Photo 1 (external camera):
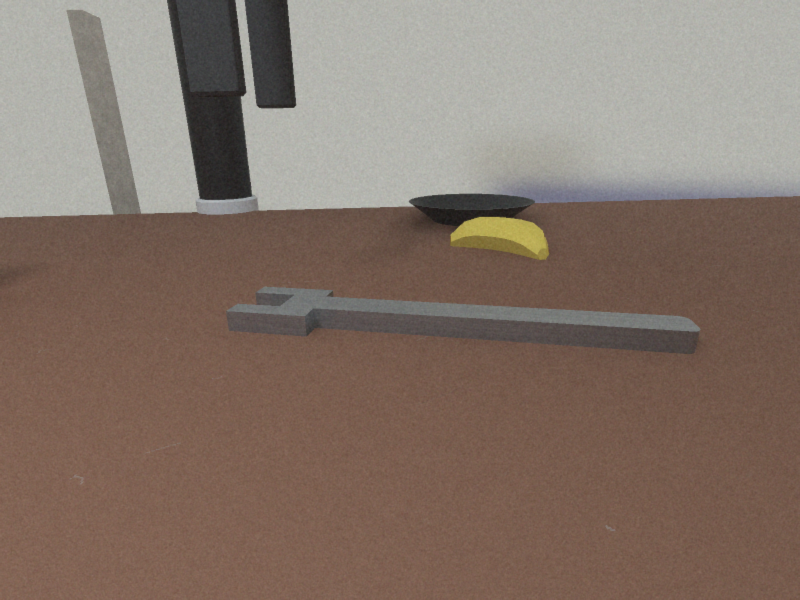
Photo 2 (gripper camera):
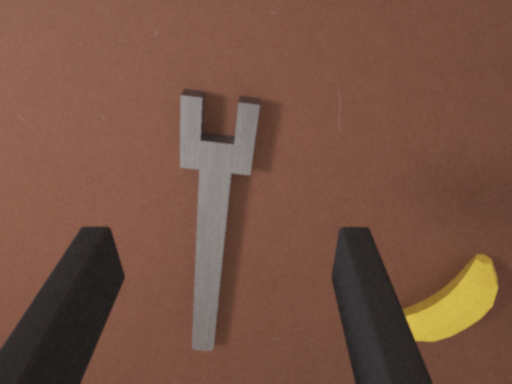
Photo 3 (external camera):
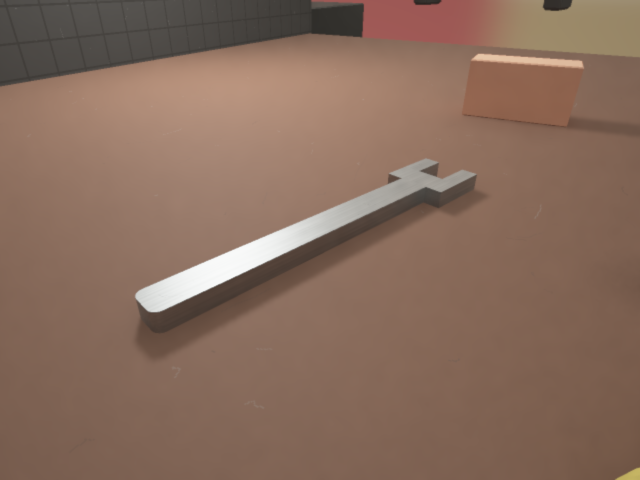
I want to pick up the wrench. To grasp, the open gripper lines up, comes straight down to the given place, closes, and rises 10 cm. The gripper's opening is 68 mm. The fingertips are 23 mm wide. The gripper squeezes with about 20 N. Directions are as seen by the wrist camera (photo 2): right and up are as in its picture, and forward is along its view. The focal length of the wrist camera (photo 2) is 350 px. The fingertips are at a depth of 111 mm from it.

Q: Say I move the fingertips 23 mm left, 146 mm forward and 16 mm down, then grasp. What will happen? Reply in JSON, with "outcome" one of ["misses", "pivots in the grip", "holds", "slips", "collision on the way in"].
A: {"outcome": "holds"}

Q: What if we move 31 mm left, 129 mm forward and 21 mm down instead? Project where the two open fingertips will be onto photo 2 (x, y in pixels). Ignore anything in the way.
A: [147, 249] and [246, 250]

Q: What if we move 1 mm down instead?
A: [120, 252] and [334, 253]
